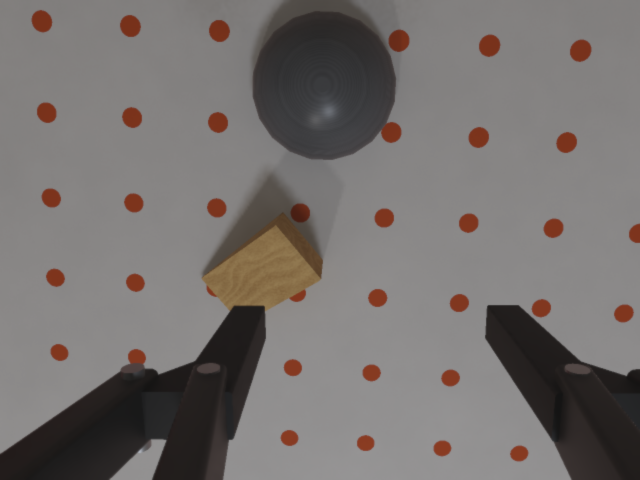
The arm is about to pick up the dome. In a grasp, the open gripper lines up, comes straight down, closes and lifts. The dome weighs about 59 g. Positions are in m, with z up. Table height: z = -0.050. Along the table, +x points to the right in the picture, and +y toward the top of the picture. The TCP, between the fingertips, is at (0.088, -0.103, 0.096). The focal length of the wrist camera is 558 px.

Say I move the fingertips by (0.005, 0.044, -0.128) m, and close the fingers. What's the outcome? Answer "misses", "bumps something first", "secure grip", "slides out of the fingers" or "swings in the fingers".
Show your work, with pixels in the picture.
Open fingertips: (306, 139) and (432, 138)
Their height above the table: 0.018 m
Way in: a finger hits the dome at (303, 130).
Answer: bumps something first

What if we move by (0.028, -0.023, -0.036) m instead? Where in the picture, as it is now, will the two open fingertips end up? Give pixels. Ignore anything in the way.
(360, 346) and (536, 347)

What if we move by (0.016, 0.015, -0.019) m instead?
(325, 254) and (527, 253)

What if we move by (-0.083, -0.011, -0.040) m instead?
(49, 306) and (218, 306)

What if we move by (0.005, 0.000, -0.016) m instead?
(287, 303) and (487, 302)

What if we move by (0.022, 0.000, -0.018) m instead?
(342, 302) and (542, 302)

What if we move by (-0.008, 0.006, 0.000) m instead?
(237, 303) and (458, 302)

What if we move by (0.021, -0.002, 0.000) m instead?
(340, 331) and (561, 331)

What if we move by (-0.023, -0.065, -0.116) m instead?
(251, 358) and (371, 358)
